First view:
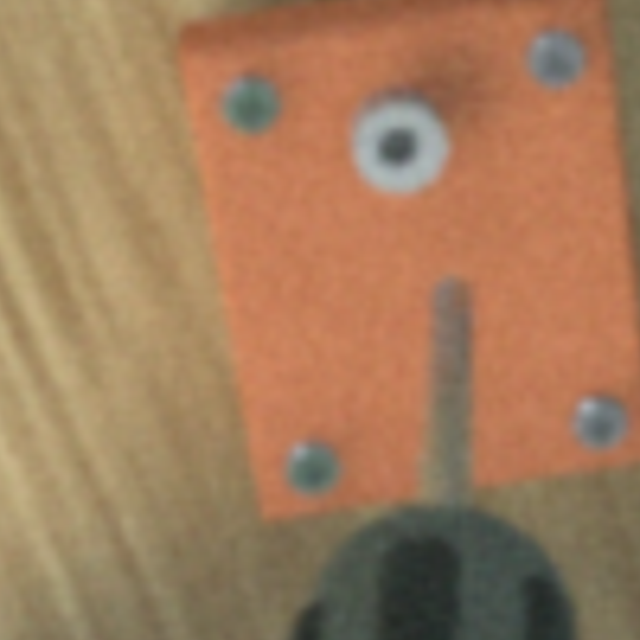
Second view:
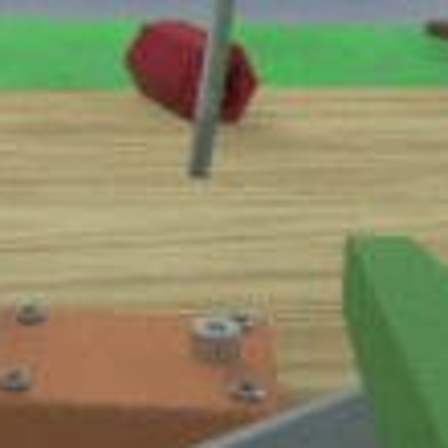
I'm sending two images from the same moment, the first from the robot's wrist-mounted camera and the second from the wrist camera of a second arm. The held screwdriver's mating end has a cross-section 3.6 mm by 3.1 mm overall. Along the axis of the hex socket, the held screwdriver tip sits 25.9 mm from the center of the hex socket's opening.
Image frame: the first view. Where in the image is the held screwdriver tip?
(453, 294)
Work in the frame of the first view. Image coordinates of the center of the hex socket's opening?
(400, 148)
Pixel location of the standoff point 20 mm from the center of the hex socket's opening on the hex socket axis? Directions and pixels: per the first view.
(418, 226)
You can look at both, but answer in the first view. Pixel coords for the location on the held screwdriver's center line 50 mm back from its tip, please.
(444, 513)
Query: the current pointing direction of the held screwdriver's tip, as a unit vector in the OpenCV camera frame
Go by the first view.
[-0.01, -0.31, 0.95]
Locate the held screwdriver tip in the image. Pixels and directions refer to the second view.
(197, 177)
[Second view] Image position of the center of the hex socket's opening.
(215, 326)
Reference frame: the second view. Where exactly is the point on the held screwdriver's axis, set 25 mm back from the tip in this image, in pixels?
(220, 24)
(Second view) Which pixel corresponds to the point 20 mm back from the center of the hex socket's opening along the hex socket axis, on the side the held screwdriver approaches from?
(220, 210)
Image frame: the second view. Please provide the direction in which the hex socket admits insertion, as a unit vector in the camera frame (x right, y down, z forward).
[-0.03, 0.98, 0.20]
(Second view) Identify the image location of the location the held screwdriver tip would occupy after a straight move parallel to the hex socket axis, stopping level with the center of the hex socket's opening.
(190, 329)
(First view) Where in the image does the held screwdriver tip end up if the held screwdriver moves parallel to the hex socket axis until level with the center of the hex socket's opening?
(426, 188)
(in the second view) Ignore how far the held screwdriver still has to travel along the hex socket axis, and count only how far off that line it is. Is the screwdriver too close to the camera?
Yes.
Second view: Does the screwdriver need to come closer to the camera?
No.
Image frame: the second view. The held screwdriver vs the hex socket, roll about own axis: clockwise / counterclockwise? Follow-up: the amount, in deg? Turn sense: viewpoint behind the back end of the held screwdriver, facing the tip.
Can't tell exactly from this view: somewhere between 16° clockwise and 24° counterclockwise. I'd look again from closer, or from another side.
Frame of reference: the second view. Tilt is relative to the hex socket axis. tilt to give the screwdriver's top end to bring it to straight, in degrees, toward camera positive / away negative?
+5°
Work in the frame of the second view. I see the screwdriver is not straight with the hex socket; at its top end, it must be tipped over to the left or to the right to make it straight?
It must be tipped to the left.
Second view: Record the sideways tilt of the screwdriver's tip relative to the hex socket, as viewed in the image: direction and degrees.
Left, 6°
